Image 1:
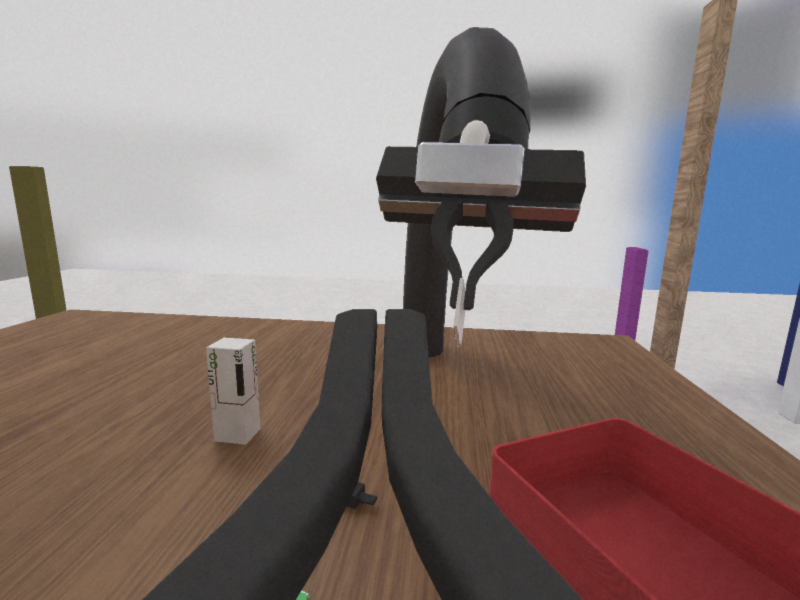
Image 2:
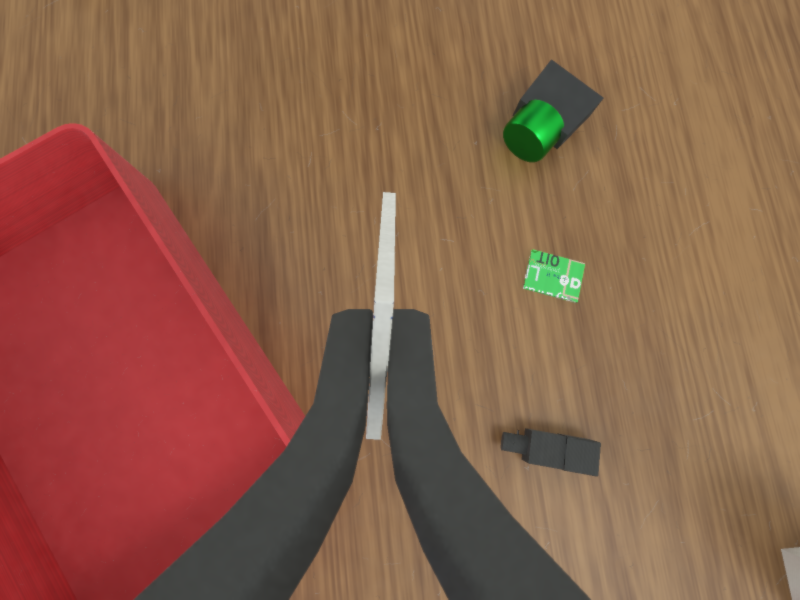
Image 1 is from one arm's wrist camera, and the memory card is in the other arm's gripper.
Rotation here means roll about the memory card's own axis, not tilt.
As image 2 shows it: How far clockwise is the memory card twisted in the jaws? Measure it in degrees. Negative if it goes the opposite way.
5
